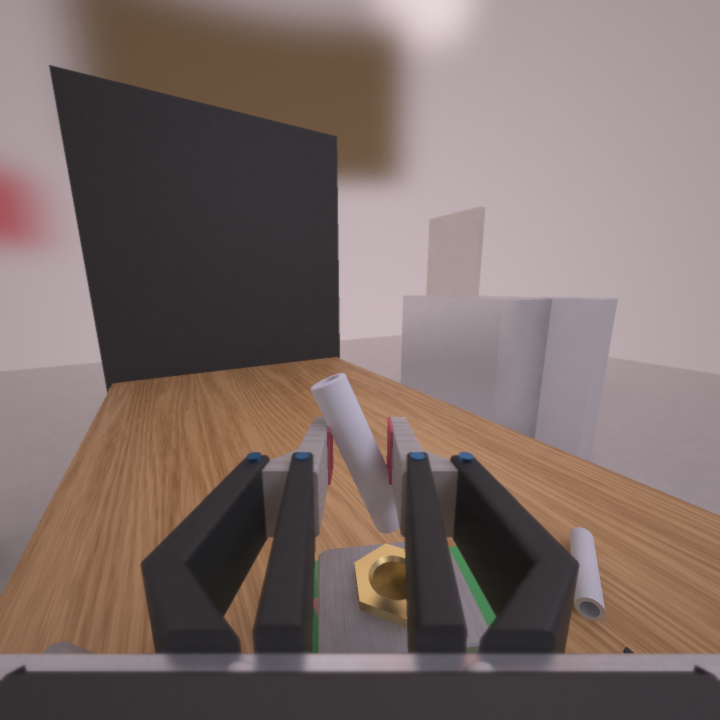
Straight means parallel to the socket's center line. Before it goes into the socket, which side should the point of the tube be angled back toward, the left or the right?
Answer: It should be angled back toward the left.

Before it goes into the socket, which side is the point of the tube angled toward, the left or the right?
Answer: It's angled toward the right.

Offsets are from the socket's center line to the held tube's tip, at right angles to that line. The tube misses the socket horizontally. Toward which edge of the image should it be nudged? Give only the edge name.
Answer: right

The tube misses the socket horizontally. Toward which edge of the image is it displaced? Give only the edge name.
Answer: left

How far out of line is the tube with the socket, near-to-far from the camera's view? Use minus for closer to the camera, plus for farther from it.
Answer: +5 mm

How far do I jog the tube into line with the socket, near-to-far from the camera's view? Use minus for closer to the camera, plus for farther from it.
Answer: -5 mm

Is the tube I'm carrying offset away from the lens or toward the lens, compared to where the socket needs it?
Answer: It's offset away from the lens.
